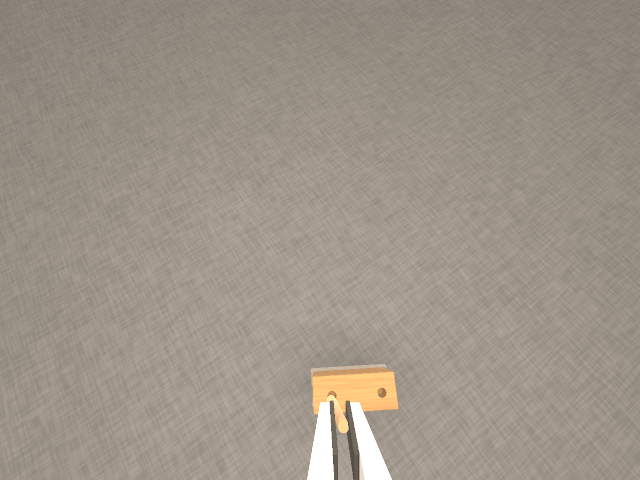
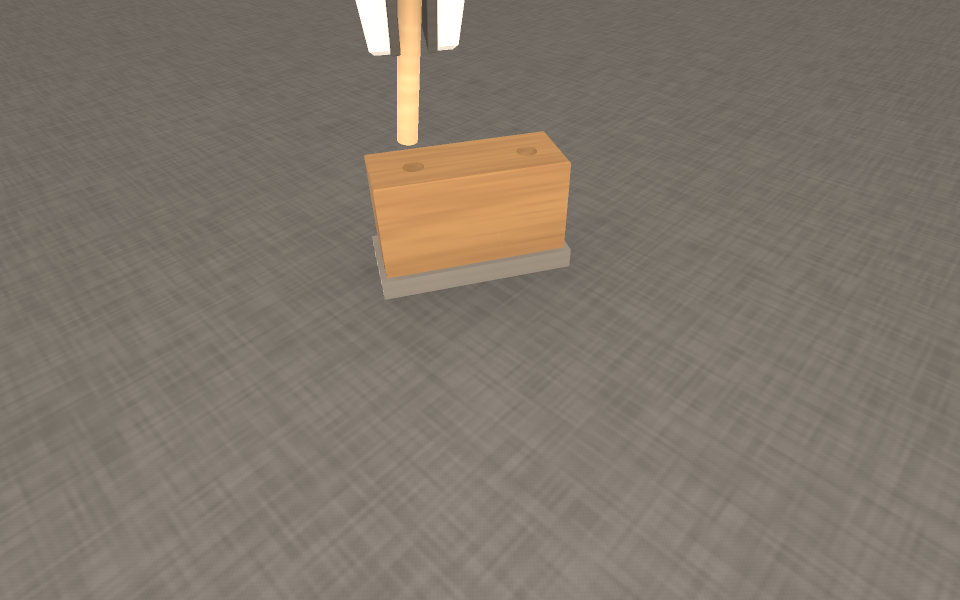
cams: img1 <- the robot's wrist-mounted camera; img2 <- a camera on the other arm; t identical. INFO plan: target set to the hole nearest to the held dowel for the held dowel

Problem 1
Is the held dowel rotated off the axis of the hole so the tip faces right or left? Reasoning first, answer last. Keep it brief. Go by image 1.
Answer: Tip at (331, 399)
30 mm back along its center line: (342, 423)
If it were straight, that would be at (334, 416)
The difference has a component of 8.0 px right
At about 2.45 px/mm, that's 8.0 / 2.45 = 3.3 mm
Its rear end leans asin(3.3 / 30) = 6° that way, so its tip points left
Final answer: Left
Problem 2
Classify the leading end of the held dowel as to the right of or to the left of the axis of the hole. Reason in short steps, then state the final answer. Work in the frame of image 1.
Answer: Tip at (331, 399), hole at (332, 395)
Gap along the axis ≈ 6.8 mm
Pushed straight in, it lands at (330, 397)
Its miss has a component of 1.3 px left
Scale that way ≈ 1.85 px/mm
Offset = 1.3 / 1.85 = 0.7 mm
Final answer: Left
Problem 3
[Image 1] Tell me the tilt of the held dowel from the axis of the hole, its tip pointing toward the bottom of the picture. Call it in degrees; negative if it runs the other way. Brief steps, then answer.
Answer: Tip at (331, 399)
30 mm back along its center line: (342, 423)
If it were straight, that would be at (334, 416)
The difference has a component of 7.5 px toward the bottom of the picture
At about 2.86 px/mm, that's 7.5 / 2.86 = 2.6 mm
Its rear end leans asin(2.6 / 30) = 5° that way, so its tip points toward the top of the picture
Final answer: -5
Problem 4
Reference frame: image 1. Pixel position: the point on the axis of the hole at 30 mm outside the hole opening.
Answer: (334, 410)
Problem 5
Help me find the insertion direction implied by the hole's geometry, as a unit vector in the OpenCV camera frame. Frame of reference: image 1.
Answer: [0.00, 0.34, 0.94]
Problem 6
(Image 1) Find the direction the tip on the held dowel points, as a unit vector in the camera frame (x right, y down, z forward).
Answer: [-0.11, 0.25, 0.96]
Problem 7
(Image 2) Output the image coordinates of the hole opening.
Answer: (413, 166)
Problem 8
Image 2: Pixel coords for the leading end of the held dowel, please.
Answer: (407, 140)
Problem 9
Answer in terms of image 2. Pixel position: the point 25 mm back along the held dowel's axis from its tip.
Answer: (409, 19)
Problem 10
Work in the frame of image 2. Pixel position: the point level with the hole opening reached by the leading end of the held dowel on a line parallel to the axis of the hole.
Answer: (410, 168)
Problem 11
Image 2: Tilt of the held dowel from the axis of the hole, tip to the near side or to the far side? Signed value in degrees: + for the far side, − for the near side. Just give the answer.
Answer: 5
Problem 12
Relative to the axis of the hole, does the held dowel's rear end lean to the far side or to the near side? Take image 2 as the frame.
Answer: Near side
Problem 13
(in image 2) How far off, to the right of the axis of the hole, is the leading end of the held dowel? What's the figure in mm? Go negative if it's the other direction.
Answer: -0.7
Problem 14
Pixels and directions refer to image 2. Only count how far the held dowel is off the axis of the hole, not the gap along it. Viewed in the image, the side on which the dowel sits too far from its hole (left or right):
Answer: Left
